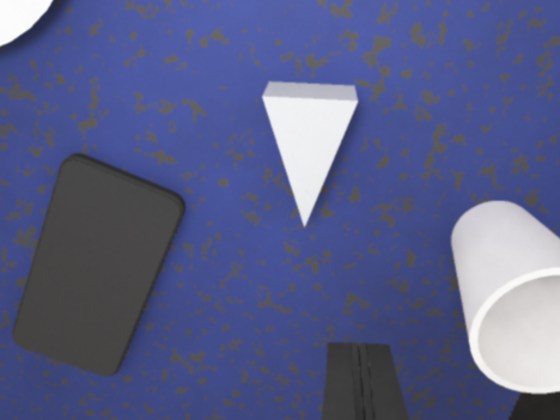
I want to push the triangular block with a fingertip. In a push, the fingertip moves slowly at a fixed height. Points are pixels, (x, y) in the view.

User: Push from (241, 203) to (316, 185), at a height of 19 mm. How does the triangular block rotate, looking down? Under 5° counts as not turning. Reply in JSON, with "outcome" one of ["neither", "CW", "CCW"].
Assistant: {"outcome": "CCW"}
